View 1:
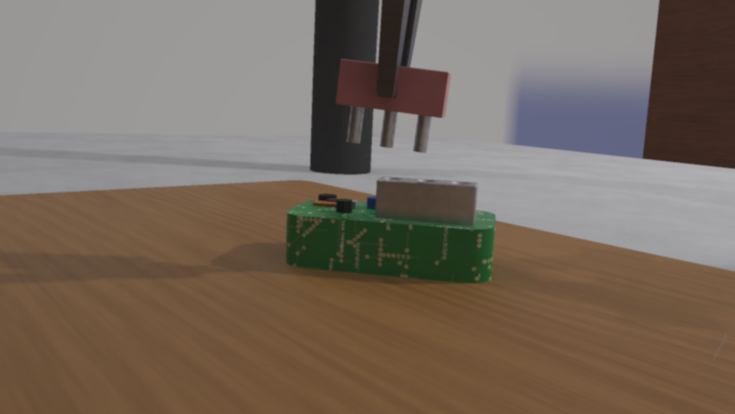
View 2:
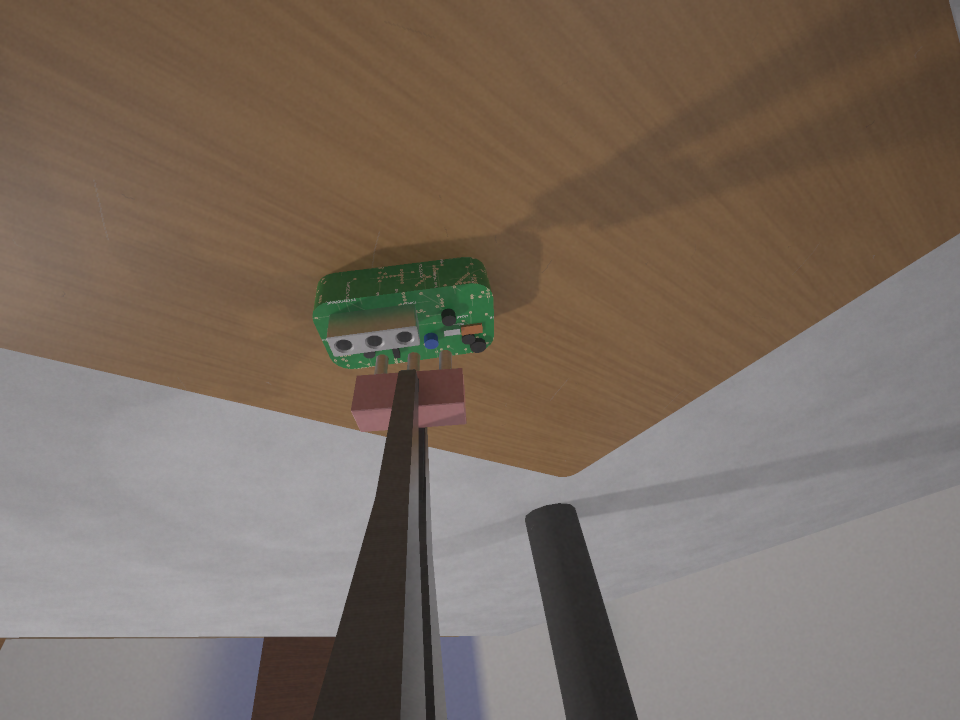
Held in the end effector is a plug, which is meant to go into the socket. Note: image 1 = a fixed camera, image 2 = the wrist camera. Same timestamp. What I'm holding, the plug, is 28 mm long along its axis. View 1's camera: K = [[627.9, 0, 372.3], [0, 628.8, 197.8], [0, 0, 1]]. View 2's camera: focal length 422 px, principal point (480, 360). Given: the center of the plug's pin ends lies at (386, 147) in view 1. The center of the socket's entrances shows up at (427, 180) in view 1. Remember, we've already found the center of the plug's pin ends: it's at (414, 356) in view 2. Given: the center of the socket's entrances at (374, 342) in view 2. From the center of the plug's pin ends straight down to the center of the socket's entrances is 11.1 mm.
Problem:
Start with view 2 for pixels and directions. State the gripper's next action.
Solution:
Tilt the plug's back end 5° right, pivoting on its leading end. Move the plug 14.9 mm left and 3.3 mm to the far side. Then slide it straight in.
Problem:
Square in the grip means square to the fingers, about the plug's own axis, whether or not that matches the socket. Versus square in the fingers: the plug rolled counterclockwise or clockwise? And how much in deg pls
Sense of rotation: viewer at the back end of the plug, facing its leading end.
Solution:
0°
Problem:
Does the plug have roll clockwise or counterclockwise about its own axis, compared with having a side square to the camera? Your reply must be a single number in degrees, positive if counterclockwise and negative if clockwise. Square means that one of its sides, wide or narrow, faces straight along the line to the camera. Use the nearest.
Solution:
11
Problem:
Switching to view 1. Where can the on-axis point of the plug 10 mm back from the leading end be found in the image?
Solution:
(390, 118)
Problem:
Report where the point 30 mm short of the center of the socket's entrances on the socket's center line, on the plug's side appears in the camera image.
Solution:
(432, 94)
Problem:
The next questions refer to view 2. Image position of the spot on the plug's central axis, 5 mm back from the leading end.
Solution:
(413, 366)
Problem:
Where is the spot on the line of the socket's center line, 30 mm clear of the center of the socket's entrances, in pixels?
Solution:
(373, 403)
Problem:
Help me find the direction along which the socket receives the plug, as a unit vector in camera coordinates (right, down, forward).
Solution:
[-0.15, -0.74, 0.65]
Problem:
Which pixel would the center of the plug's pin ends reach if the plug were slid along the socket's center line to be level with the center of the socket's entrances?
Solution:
(412, 335)
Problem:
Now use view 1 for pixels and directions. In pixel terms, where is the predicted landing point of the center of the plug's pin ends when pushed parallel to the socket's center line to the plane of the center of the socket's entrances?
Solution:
(384, 178)
